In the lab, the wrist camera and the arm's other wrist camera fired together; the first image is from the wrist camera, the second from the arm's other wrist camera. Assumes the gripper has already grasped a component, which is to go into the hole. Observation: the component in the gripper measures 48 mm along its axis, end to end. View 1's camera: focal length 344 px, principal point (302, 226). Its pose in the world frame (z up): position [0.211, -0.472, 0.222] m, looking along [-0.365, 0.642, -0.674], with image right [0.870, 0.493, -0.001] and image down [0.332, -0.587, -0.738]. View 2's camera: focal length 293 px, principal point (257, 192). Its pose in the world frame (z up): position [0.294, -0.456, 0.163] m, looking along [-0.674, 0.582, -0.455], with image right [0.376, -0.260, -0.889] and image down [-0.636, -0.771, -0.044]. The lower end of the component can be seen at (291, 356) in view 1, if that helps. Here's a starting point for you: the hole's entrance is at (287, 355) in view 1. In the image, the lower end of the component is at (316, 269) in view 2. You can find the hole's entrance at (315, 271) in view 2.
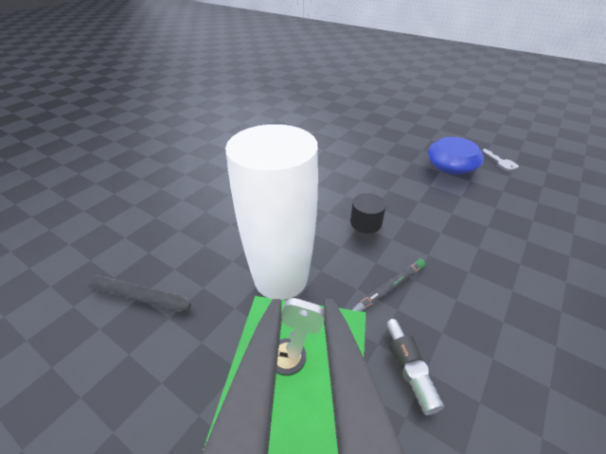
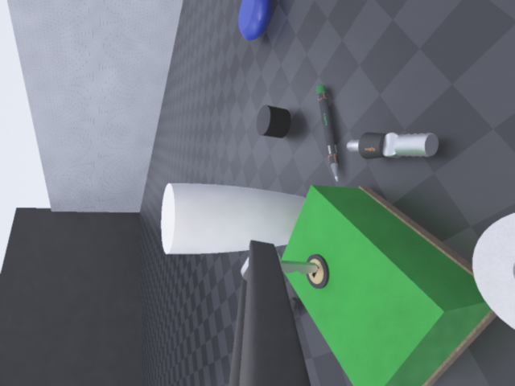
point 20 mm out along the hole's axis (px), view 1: (286, 335)
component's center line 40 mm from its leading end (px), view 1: (303, 315)
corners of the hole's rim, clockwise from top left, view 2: (316, 264), (319, 267), (314, 278), (311, 274)
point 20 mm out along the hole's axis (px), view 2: (287, 274)
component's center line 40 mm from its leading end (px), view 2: (259, 266)
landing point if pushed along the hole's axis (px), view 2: (317, 269)
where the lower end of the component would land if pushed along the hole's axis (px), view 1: (291, 357)

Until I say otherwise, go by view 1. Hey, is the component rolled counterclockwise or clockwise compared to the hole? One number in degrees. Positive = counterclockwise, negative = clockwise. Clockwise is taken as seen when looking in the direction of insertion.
-4

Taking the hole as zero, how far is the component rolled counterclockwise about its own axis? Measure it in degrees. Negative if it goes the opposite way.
-4

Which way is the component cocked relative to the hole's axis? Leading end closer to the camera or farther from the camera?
farther

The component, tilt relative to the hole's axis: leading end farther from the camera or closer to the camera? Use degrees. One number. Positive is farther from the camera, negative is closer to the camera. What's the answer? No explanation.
2

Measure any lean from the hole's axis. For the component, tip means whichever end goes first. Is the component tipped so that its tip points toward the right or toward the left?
Its tip points toward the left.

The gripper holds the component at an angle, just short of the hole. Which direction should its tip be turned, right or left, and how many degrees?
Right, 9 degrees

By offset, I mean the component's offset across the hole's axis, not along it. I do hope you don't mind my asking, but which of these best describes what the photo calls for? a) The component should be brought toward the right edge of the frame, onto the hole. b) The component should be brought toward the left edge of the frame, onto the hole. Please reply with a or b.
b

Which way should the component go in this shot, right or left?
It should go left.

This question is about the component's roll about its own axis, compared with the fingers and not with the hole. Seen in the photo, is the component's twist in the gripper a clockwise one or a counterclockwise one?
It's a clockwise twist.

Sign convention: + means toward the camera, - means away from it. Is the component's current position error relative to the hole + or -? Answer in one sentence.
The error is +.
